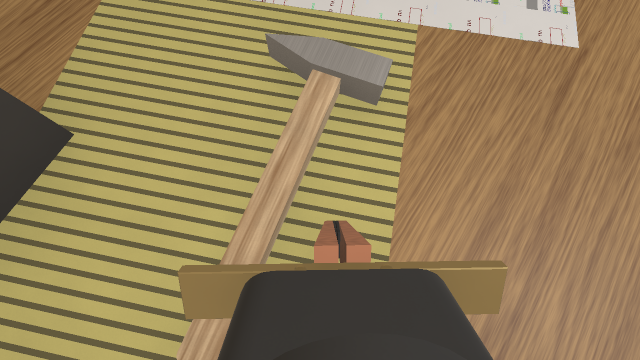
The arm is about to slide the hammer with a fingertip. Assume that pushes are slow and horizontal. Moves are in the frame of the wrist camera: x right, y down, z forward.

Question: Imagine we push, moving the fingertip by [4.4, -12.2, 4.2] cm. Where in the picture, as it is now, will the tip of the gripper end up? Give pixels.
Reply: [395, 48]

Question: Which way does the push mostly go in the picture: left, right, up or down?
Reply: up

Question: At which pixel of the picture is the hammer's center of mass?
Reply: [329, 82]

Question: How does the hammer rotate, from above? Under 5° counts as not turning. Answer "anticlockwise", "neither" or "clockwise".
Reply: anticlockwise
